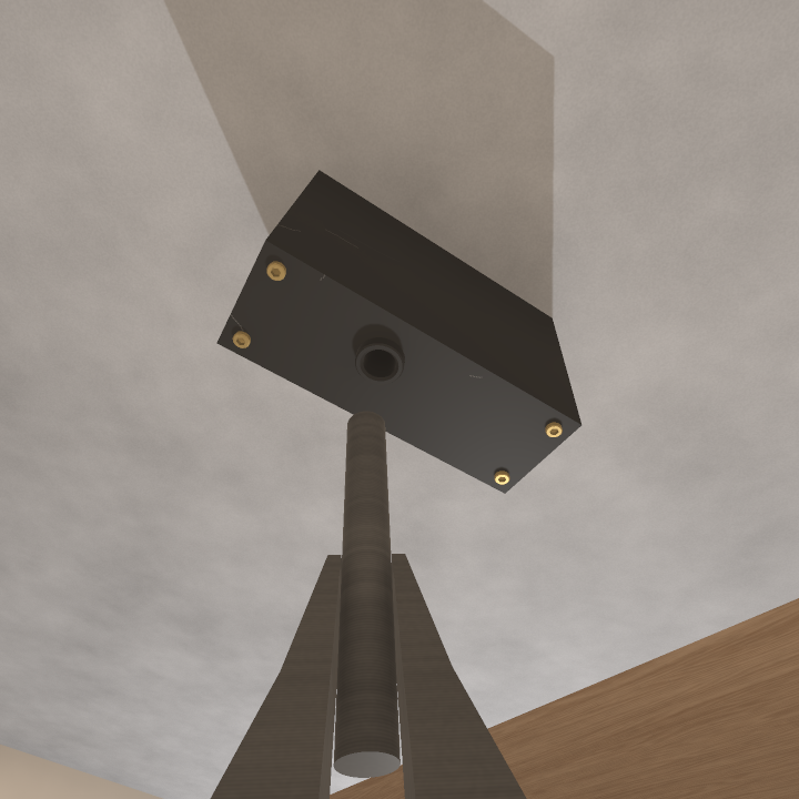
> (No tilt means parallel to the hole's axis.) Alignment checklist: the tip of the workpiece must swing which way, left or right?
right
